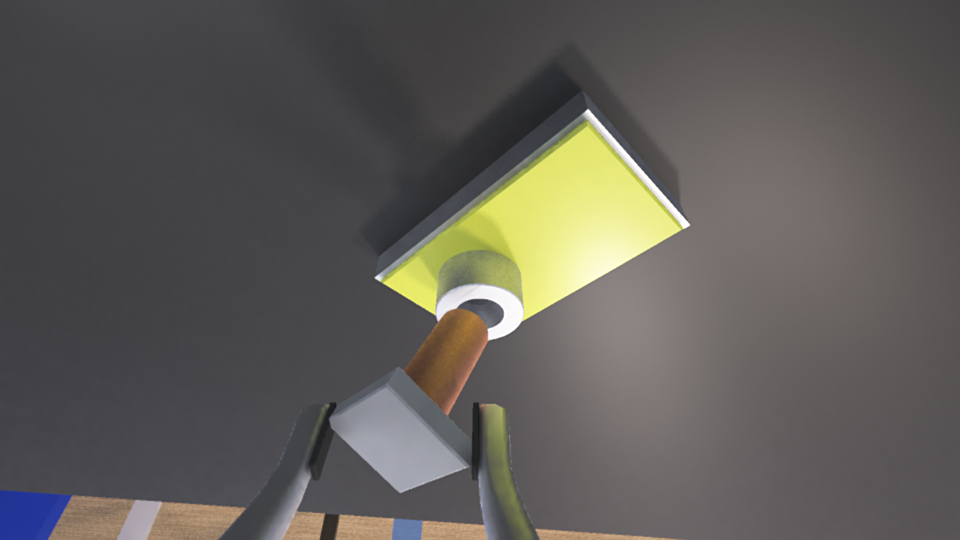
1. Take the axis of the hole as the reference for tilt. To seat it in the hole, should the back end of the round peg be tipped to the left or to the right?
right

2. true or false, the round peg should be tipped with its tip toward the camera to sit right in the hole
true

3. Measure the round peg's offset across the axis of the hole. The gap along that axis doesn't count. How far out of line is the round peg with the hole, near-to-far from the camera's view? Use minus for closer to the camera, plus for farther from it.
-4 mm

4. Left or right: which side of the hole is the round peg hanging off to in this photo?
left

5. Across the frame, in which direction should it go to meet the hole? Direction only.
right

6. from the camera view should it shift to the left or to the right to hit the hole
to the right
